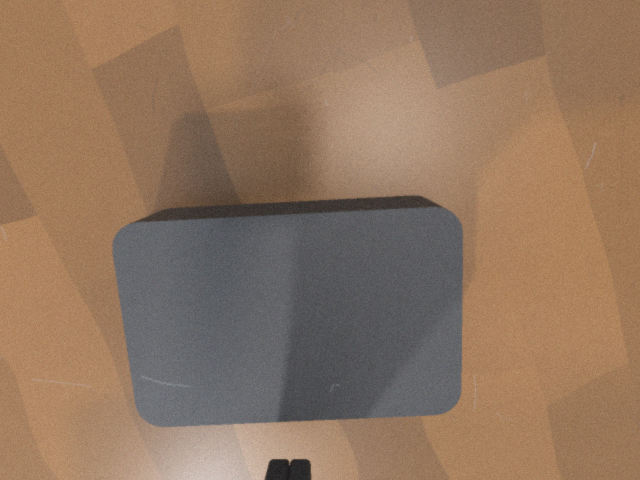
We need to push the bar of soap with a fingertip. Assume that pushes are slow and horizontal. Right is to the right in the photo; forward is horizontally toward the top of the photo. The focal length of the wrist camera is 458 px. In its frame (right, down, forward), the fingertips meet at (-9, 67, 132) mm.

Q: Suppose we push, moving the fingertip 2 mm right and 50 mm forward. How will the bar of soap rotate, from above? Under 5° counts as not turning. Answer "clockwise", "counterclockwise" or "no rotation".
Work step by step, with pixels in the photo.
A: The push goes from (290, 471) to (294, 307).
In the photo, it goes mostly up.
The center of mass is at (295, 305).
The push's line passes through the center of mass.
Pushing up, through the center of mass, slides it with almost no turn.
Answer: no rotation

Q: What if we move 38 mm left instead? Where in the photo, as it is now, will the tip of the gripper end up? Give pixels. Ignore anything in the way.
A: (157, 471)
